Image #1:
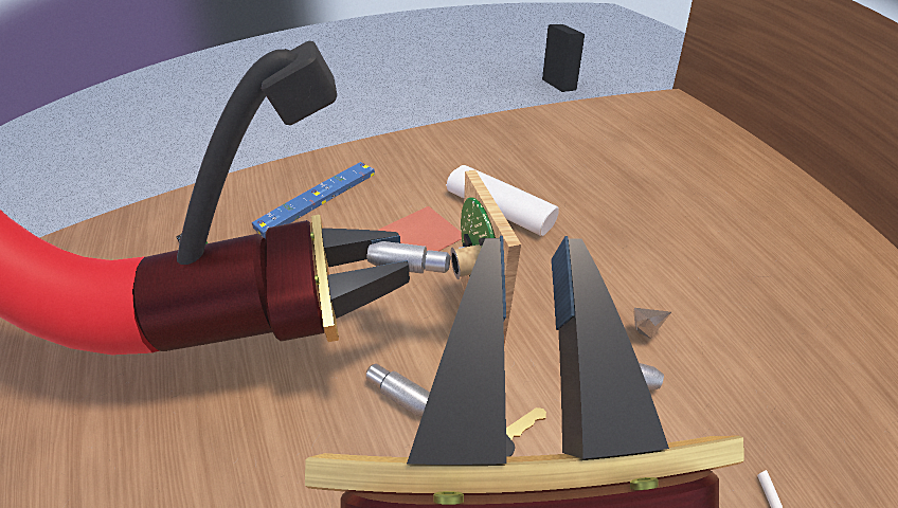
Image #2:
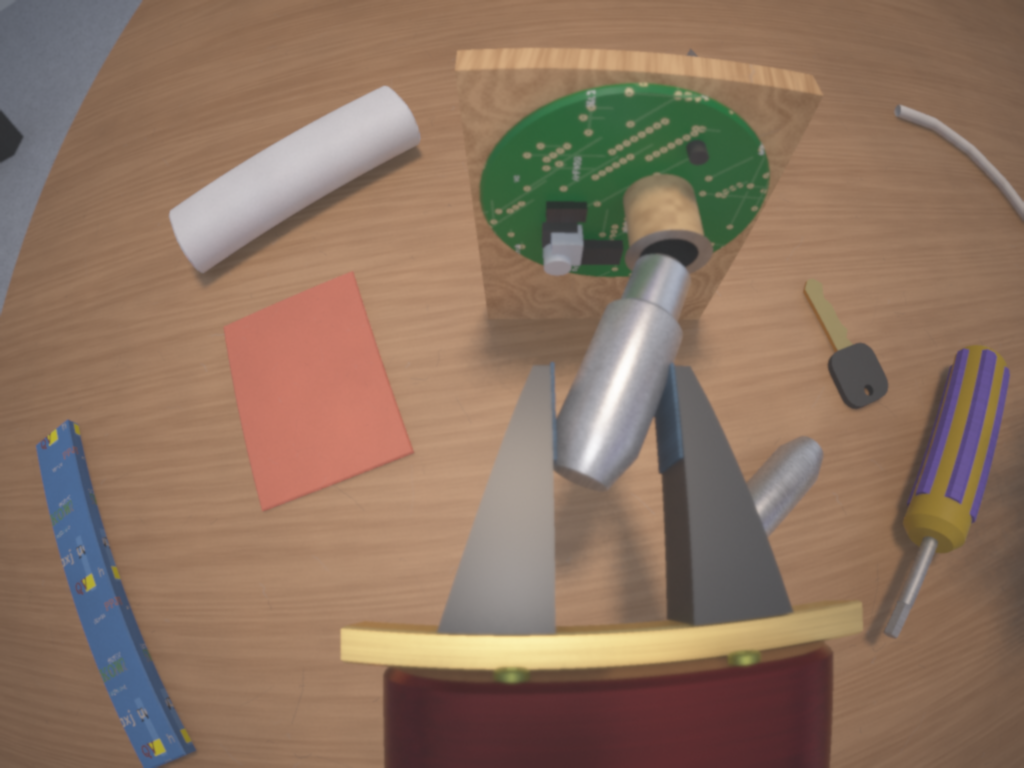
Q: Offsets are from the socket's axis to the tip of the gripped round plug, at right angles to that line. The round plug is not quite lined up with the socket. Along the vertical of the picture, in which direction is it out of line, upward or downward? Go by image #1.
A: Upward
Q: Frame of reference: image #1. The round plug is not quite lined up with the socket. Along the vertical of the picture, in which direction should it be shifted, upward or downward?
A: Downward
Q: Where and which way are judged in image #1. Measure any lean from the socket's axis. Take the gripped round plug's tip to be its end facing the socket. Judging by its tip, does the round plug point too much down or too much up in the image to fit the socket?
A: down
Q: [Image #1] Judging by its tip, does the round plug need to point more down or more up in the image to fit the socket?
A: up
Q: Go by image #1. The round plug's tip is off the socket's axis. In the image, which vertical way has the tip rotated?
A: Down
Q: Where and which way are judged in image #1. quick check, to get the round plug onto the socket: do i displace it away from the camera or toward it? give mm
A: toward the camera, 0.9 mm
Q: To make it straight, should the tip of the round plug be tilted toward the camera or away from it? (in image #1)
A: The tip should be tilted 17.7° away from the camera.
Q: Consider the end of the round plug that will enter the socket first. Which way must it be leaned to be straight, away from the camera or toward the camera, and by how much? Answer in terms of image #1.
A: Away from the camera, 17.7°
